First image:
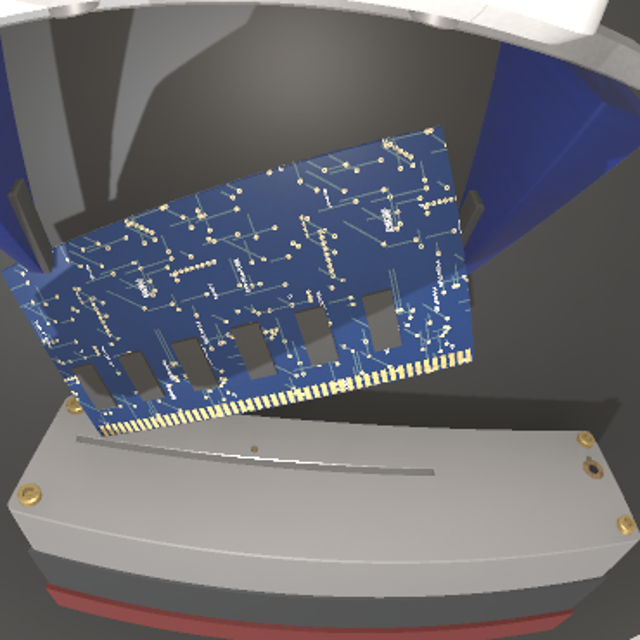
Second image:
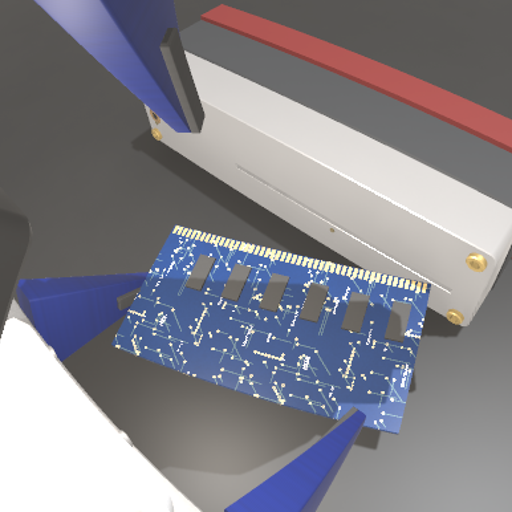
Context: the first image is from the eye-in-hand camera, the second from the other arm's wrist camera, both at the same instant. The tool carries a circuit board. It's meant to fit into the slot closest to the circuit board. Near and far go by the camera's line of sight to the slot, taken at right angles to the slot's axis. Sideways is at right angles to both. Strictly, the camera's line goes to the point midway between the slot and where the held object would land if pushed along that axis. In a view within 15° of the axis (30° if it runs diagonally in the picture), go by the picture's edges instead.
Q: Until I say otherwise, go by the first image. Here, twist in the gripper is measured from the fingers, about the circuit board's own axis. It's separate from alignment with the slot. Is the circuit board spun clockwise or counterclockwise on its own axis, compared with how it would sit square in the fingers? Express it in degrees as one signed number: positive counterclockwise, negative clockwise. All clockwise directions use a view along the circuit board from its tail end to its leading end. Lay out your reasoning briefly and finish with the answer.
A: Across its leading end, its midline runs from (110, 434) to (463, 362)
Square in the fingers, that would run from (105, 446) to (456, 350)
So it's rolled about 6° clockwise
Answer: -6

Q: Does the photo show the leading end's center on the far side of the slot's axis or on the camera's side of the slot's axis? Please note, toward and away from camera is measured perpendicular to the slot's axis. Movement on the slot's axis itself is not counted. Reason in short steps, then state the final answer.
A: The first image: leading end at (272, 405), slot at (252, 461)
The second image: leading end at (294, 254), slot at (332, 222)
Let g be the gap along the axis, d the offset away from the first image's camera, and s the offset to the right in the first image
s ≈ 3.8 mm
In the first image it looks 13.6 mm out along the axis: 0.64 g + 0.77 d - 0.02 s = 13.6
In the second image it looks 17.4 mm out along the axis: 0.87 g + 0.43 d + 0.23 s = 17.4
Solving: g = 17.3 mm, d = 3.3 mm
Answer: far side

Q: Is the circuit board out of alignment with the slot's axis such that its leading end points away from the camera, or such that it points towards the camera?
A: towards

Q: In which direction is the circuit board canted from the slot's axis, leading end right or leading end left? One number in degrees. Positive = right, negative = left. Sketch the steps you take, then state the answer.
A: Leading end at (272, 405)
50 mm back along its center line: (193, 209)
If it were straight, that would be at (287, 199)
The difference has a component of 95.4 px left
At about 5.39 px/mm, that's 95.4 / 5.39 = 17.7 mm
Its tail end leans asin(17.7 / 50) = 21° that way, so its leading end points right
Answer: 21
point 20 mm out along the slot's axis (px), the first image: (255, 405)
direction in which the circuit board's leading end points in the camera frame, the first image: [0.33, 0.82, 0.46]
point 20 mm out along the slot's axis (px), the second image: (297, 259)
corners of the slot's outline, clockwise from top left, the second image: (238, 165), (446, 286), (445, 290), (239, 169)
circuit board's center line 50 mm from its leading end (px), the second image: (244, 384)
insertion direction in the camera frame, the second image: [0.57, -0.60, 0.56]
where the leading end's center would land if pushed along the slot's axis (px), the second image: (324, 223)
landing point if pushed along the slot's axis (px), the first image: (267, 453)
